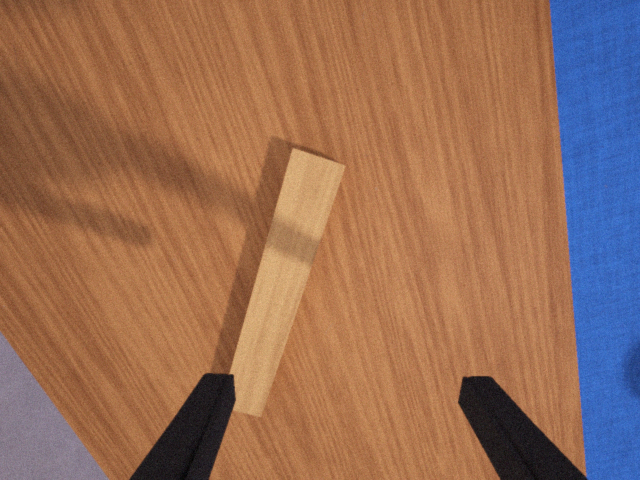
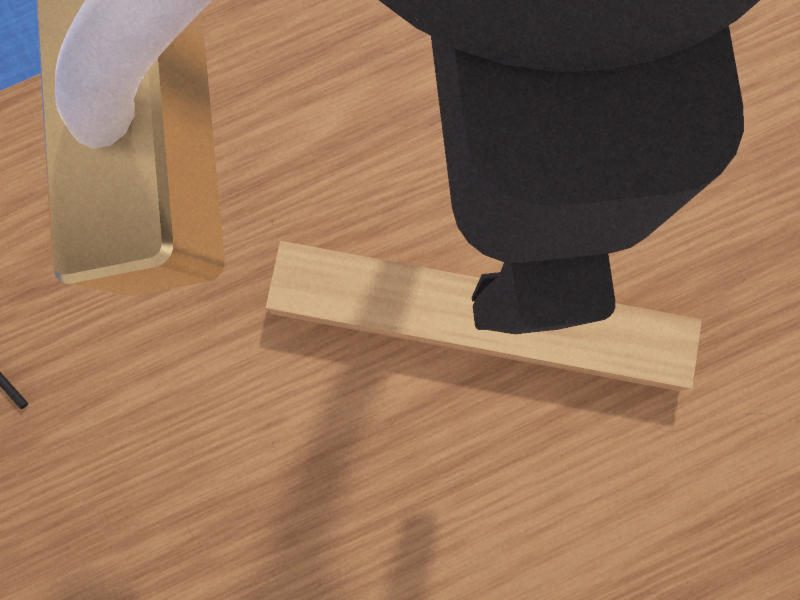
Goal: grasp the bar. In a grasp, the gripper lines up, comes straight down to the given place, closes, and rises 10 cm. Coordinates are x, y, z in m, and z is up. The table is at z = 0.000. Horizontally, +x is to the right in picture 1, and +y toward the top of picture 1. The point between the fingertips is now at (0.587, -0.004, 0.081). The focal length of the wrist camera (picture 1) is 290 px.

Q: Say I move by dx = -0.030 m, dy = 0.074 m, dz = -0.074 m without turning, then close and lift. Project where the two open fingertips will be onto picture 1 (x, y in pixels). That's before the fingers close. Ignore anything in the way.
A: (204, 154) and (352, 156)

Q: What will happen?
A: It's held firmly, and lifts cleanly.
